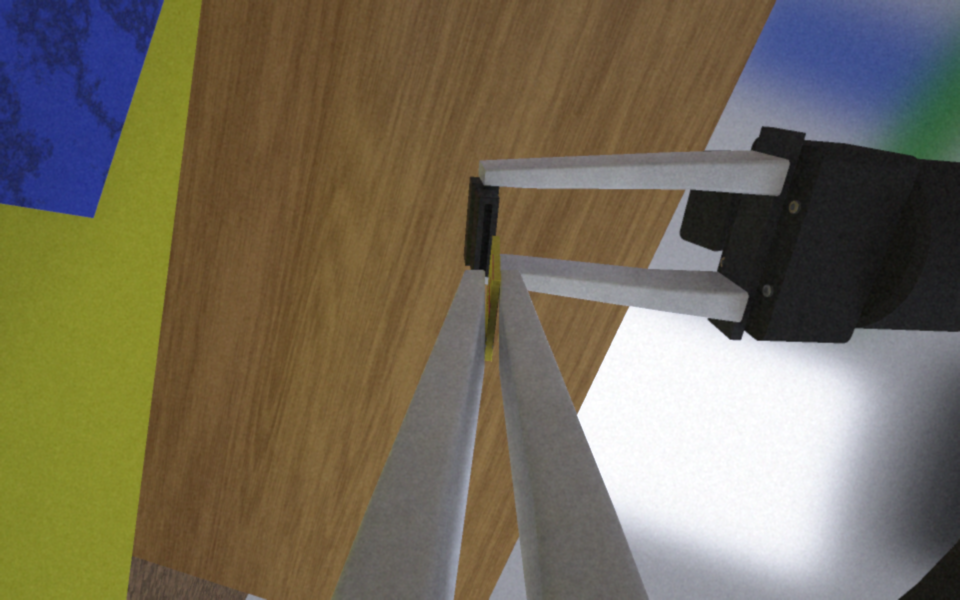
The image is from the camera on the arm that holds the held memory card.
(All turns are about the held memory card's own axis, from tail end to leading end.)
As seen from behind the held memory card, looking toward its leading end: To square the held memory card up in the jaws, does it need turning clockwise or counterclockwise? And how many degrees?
Counterclockwise, 5 deg
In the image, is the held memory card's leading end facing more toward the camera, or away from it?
Away
